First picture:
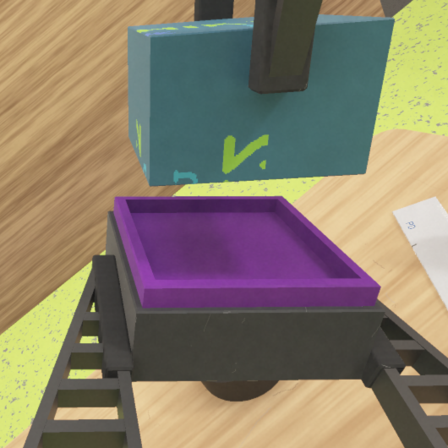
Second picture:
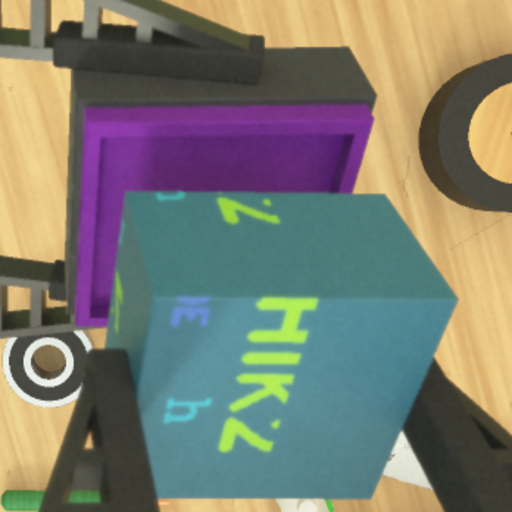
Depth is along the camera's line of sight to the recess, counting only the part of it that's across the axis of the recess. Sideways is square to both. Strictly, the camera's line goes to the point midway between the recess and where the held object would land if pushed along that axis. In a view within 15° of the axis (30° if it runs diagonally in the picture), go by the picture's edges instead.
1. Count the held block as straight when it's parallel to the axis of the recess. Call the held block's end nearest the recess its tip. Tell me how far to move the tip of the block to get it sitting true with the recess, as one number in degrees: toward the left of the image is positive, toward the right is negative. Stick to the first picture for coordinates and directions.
5°
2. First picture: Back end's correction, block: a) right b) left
a
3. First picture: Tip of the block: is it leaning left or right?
Right.
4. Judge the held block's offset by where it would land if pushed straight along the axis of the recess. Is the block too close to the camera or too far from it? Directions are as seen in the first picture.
Too close
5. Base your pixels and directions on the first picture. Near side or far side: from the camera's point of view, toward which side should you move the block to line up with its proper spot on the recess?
Far side
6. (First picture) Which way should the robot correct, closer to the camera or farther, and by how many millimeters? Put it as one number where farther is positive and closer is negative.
+1 mm
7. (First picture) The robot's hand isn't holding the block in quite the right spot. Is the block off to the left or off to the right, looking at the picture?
It's off to the left.
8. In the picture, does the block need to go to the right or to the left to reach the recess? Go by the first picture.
It needs to go to the right.
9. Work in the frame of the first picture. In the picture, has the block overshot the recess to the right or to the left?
It has overshot to the left.
